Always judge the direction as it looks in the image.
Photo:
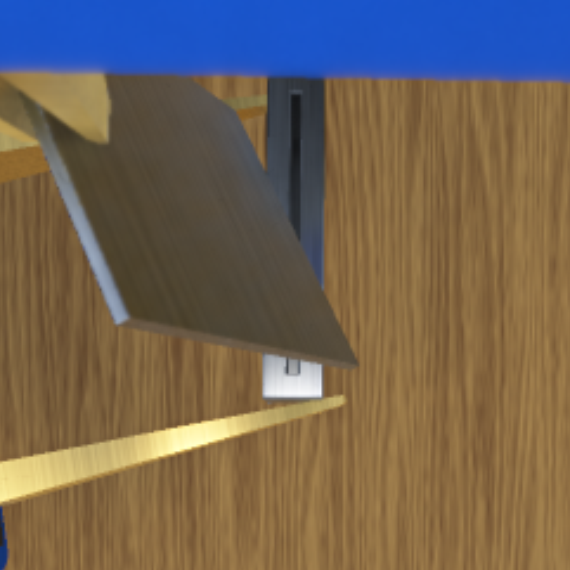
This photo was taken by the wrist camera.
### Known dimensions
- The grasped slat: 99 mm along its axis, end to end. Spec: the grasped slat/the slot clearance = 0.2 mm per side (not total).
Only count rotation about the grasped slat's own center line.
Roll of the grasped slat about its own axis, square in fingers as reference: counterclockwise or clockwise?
counterclockwise
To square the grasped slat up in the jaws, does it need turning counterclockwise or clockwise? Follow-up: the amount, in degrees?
27.0 deg clockwise
